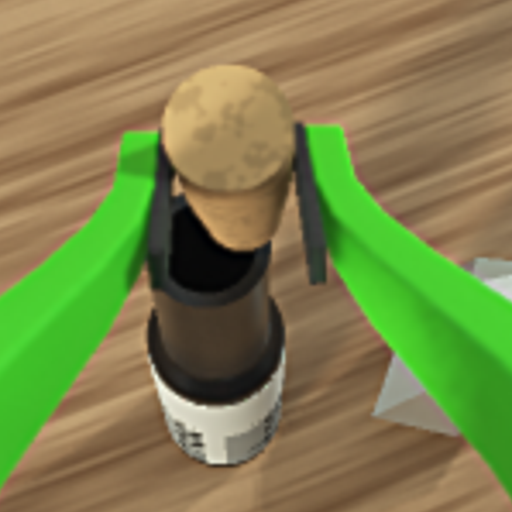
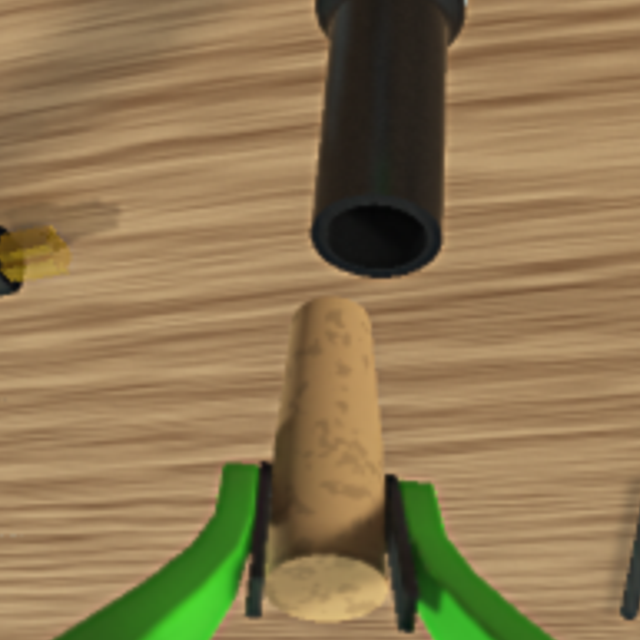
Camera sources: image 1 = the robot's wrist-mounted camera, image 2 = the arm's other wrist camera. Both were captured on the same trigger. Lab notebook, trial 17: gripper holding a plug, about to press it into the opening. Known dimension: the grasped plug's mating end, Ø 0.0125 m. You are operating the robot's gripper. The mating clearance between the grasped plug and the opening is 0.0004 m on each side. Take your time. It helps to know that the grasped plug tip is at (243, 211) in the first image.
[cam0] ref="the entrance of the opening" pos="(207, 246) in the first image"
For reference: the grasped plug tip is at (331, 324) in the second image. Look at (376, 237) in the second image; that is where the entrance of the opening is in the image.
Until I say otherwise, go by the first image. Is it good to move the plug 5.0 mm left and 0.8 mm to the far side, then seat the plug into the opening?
Not yet. Tilt the plug's back end 2° right and 8° to the far side, pivoting on its tip. Then make that move, and guide it straight in.

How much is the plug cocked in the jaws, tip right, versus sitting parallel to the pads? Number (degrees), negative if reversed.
2
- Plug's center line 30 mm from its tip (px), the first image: (232, 150)
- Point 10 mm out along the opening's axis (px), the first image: (204, 221)
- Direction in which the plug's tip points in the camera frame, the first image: [0.03, 0.29, 0.96]
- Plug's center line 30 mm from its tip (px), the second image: (327, 522)
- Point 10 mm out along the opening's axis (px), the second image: (372, 298)
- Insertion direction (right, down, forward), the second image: [0.06, -0.86, 0.51]
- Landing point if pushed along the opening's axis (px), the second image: (338, 230)
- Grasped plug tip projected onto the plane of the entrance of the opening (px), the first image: (244, 250)

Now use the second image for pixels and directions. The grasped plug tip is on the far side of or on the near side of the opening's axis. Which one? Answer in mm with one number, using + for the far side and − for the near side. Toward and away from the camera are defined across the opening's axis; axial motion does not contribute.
-1.0

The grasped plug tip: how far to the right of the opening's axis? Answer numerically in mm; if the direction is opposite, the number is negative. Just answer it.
-5.0

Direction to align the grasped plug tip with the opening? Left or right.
Right
